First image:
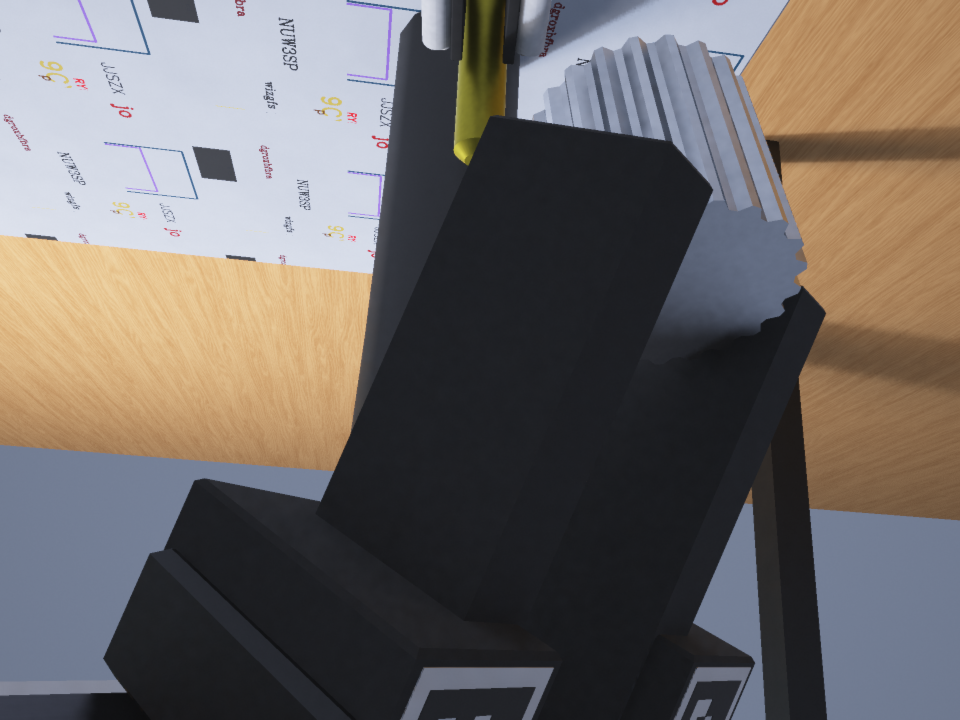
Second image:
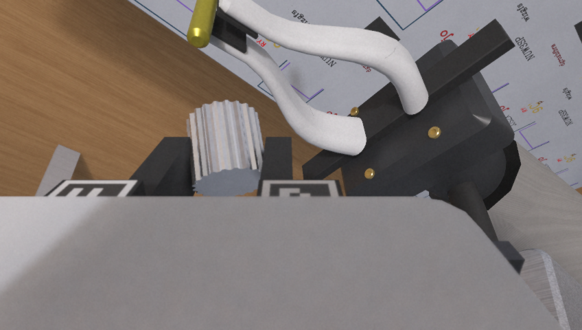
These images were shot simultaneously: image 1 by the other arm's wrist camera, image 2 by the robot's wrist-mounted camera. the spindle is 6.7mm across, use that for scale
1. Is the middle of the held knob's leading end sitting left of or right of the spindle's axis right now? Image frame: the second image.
right
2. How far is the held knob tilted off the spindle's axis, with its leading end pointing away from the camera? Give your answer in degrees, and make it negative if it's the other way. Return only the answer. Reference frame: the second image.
-11
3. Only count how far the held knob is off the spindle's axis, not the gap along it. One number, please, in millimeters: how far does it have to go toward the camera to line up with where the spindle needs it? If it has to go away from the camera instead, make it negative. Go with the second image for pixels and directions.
+22.9 mm
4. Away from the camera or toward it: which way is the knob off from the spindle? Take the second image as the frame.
away
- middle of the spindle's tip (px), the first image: (478, 161)
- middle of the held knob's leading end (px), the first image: (637, 130)
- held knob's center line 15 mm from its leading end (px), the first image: (661, 230)
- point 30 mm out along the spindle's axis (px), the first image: (467, 377)
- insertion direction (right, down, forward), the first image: [0.04, -0.95, 0.31]
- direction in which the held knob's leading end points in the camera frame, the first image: [-0.05, -0.82, 0.58]
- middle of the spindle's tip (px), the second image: (197, 41)
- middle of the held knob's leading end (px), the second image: (222, 120)
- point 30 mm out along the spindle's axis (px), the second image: (179, 113)
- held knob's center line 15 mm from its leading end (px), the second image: (228, 161)
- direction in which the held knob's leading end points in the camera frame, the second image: [-0.18, -0.90, 0.39]
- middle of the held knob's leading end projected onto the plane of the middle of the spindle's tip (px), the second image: (224, 106)
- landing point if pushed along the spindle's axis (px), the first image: (636, 77)
